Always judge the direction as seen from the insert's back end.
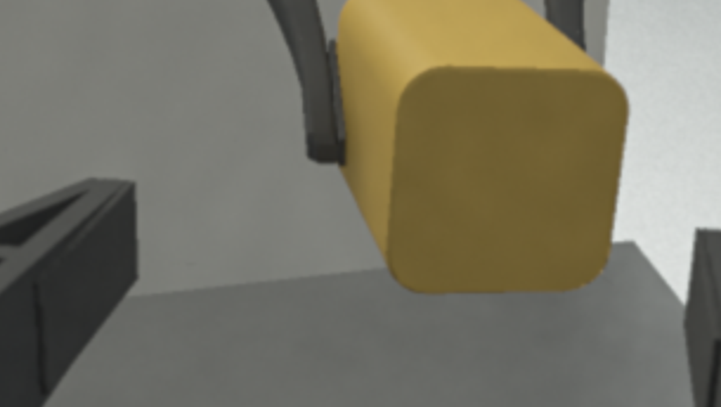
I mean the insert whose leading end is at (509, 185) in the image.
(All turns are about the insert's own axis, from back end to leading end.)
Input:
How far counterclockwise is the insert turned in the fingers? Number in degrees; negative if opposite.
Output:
+5

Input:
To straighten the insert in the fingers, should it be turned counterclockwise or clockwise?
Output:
Clockwise
